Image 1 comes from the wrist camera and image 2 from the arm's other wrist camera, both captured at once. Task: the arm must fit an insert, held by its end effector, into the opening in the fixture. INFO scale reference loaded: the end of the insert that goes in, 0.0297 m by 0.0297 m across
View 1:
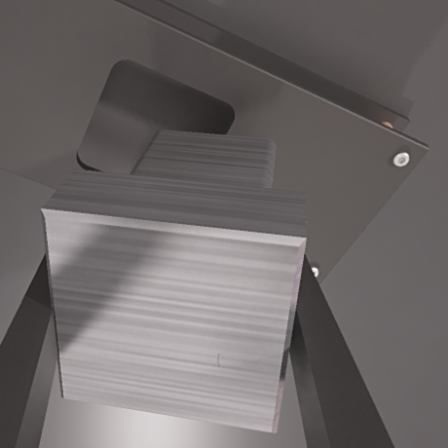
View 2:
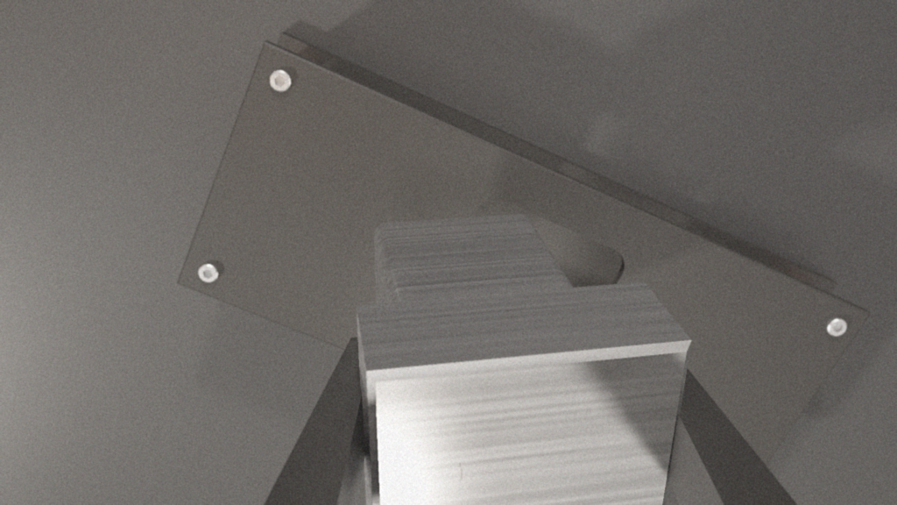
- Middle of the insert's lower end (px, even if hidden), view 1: [211, 188]
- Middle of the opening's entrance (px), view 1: [153, 137]
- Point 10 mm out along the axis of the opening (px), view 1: [152, 156]
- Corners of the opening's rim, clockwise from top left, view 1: [117, 53], [240, 109], [184, 208], [71, 164]
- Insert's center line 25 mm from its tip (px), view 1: [195, 237]
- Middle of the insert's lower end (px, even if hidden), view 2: [452, 286]
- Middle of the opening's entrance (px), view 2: [523, 294]
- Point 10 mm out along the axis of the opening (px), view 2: [527, 314]
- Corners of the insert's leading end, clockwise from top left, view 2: [377, 225], [525, 215], [519, 341], [381, 354]
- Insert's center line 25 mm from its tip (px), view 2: [478, 357]
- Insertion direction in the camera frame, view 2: [0.00, -0.35, 0.94]
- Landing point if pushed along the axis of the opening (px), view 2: [452, 262]
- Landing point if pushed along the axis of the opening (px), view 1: [209, 162]

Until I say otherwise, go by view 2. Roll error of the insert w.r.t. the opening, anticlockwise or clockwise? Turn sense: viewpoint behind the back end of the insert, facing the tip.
Anticlockwise

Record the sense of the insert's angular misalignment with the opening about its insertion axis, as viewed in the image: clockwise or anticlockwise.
anticlockwise

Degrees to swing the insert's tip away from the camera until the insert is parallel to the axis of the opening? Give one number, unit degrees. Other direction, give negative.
7

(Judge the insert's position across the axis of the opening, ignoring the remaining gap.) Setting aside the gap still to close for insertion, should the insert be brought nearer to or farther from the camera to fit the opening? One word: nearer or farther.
farther

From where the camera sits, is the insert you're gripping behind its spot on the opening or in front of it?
In front

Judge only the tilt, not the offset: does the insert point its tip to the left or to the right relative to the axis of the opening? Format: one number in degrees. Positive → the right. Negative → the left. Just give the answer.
-10

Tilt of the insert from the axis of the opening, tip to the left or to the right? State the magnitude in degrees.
10° left

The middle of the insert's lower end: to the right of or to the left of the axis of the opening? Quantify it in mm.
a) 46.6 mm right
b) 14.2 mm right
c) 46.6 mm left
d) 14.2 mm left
d

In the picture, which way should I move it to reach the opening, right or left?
right

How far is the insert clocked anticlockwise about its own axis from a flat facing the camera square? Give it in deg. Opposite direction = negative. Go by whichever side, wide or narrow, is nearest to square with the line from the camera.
-18

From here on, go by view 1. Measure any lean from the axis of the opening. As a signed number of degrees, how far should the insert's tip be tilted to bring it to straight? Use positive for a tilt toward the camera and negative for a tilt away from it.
+6°

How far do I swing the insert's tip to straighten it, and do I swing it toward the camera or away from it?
6°, toward the camera

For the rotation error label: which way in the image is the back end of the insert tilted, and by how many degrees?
Left, 10°
